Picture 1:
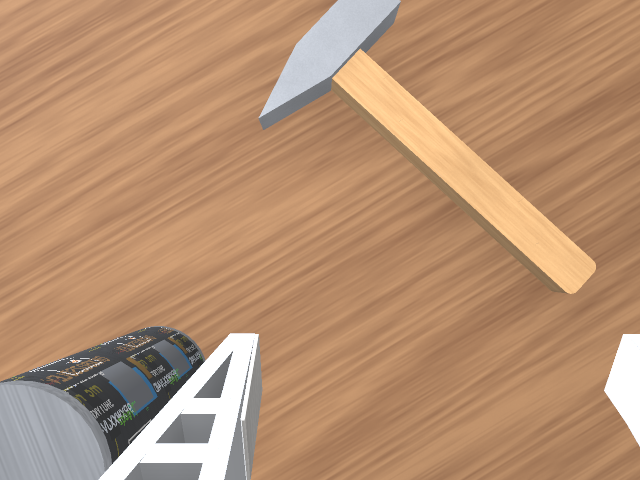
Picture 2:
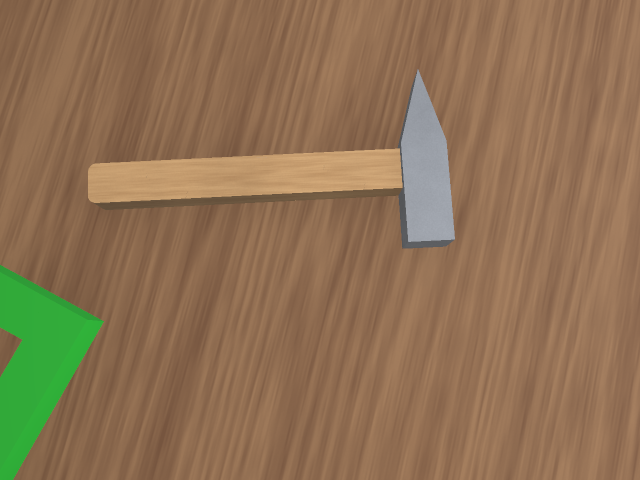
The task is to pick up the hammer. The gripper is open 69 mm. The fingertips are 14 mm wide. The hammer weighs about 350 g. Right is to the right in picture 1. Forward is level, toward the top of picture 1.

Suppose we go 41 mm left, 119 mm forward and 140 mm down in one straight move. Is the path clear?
Yes
